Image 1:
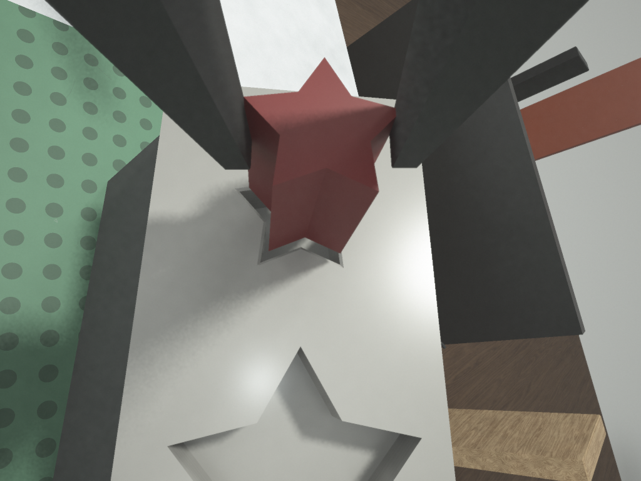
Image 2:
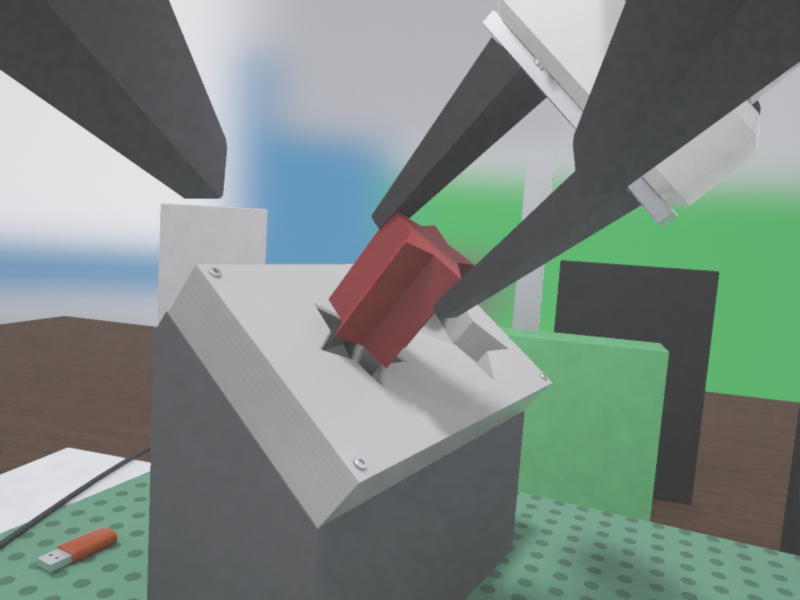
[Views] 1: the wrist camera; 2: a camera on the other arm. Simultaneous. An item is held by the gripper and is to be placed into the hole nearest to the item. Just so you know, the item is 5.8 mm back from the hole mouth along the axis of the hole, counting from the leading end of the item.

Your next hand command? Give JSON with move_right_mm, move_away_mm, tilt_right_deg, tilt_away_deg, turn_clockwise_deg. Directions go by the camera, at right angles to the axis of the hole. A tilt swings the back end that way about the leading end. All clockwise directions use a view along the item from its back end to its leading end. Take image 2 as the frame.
{"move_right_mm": 0.6, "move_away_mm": -0.7, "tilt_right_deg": 0, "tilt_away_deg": 0, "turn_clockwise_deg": 0}
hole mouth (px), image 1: [301, 212]
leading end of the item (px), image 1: [305, 206]
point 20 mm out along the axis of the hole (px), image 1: [306, 188]
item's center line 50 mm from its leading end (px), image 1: [325, 127]
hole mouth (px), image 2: [359, 342]
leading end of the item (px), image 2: [365, 331]
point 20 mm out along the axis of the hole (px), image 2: [384, 309]
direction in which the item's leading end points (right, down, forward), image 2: [-0.57, 0.72, 0.40]
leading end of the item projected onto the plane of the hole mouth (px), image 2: [358, 340]
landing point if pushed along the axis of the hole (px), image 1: [303, 212]
